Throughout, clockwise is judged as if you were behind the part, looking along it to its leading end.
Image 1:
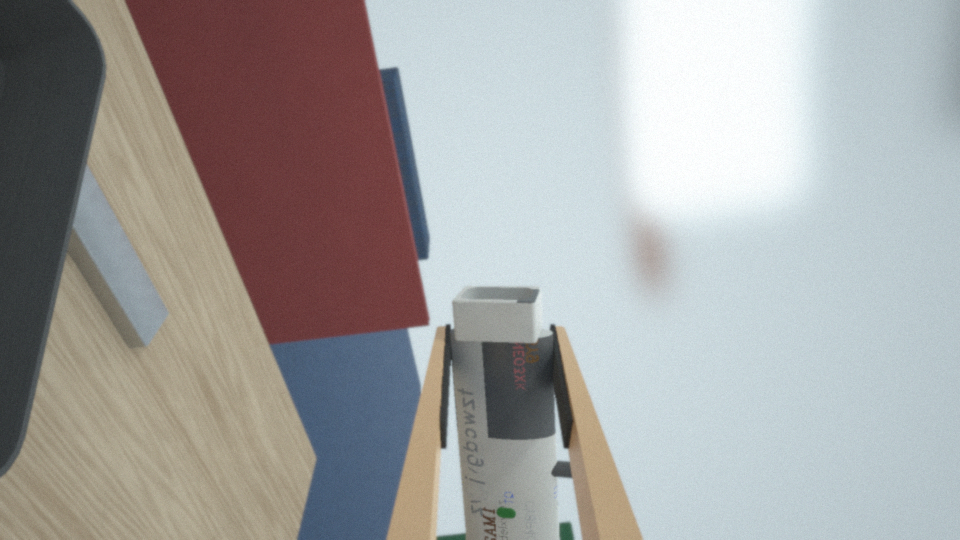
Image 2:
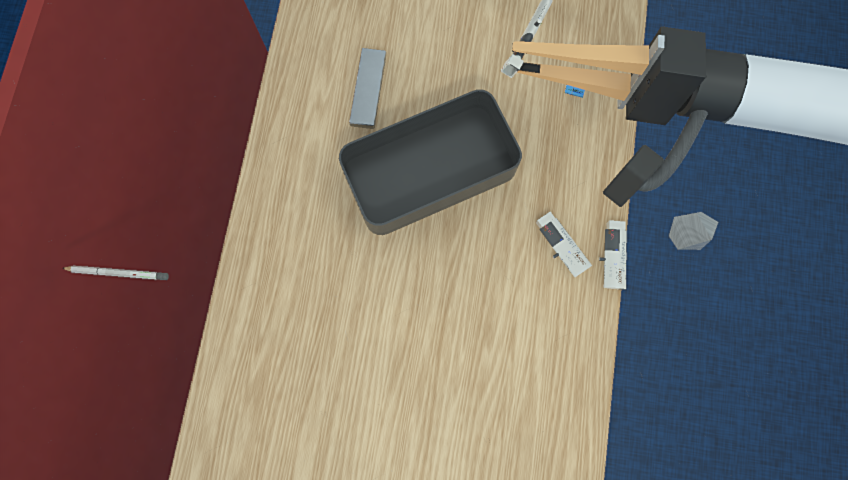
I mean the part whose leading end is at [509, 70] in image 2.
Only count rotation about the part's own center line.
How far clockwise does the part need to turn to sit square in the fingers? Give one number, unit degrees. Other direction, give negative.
14.0
